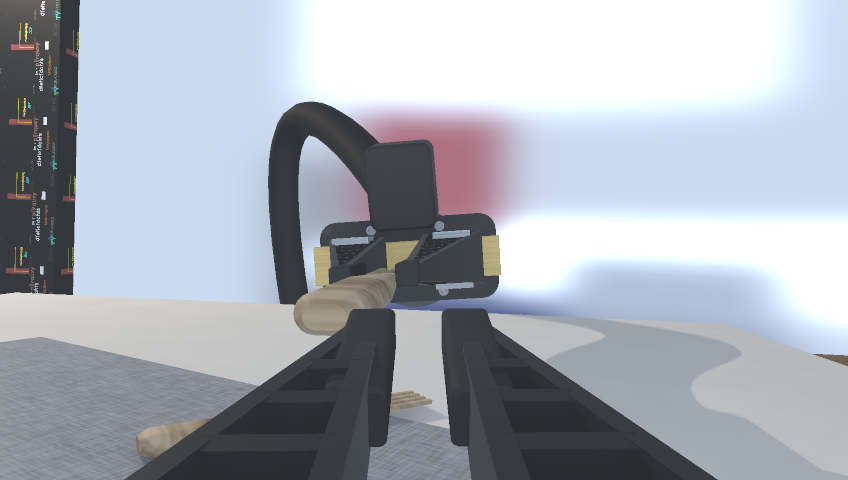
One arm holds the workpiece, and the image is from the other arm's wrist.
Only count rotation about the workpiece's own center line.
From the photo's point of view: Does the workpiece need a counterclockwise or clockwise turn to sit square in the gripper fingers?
counterclockwise
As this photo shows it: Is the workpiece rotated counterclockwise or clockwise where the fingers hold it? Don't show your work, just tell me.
clockwise
